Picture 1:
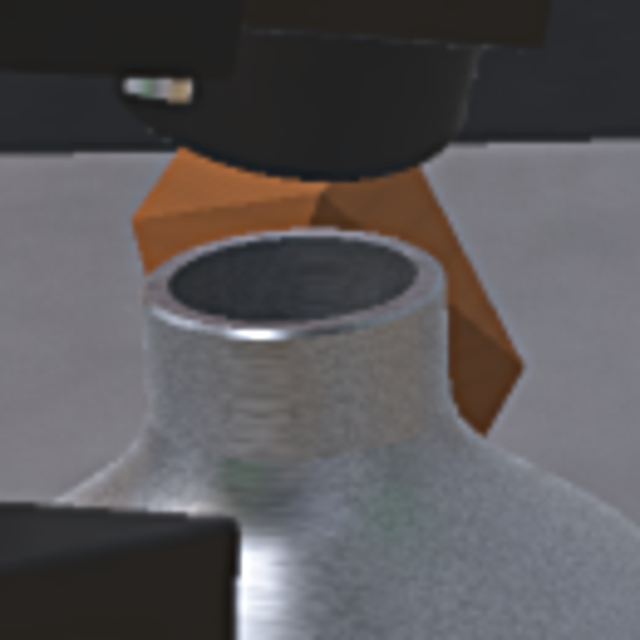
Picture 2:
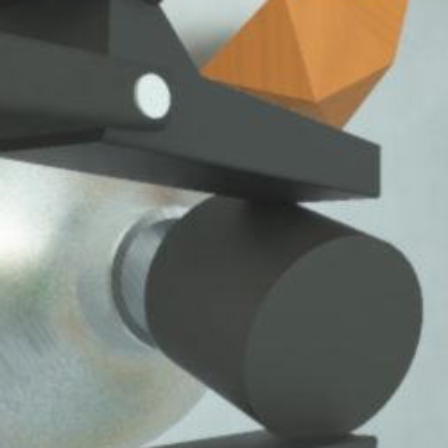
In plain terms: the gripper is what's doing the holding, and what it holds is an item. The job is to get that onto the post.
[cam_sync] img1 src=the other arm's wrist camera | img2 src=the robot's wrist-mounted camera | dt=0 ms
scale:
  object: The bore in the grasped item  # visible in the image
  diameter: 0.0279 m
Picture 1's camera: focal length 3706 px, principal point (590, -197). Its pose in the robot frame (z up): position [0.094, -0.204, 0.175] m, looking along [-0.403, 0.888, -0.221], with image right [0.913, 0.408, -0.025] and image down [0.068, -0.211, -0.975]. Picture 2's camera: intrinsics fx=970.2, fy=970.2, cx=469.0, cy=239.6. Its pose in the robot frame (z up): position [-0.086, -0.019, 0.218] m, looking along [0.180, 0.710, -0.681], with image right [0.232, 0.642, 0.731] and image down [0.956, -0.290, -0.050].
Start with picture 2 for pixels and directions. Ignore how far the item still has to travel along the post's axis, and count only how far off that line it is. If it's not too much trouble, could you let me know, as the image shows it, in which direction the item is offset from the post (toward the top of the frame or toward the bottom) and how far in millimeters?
Toward the bottom of the frame, 0.9 mm

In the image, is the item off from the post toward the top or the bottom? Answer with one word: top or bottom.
bottom

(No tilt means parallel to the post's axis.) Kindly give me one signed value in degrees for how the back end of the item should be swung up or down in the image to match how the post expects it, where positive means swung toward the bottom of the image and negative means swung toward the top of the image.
-18°

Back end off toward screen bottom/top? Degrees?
Toward screen bottom, 18°

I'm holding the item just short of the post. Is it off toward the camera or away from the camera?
It's off toward the camera.

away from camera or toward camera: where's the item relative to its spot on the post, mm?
toward camera, 0.8 mm
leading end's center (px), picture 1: (285, 82)
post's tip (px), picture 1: (293, 277)
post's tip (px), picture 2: (179, 279)
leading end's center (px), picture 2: (234, 282)
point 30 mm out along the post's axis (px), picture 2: (280, 275)
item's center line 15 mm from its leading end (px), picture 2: (286, 311)
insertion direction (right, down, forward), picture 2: [-0.73, 0.05, 0.68]
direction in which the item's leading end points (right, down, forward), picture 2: [-0.69, -0.27, 0.67]
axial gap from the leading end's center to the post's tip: 18.5 mm
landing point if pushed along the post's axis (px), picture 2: (176, 284)
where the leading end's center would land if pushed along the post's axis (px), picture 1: (294, 282)

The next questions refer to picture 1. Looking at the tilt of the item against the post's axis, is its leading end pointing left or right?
left
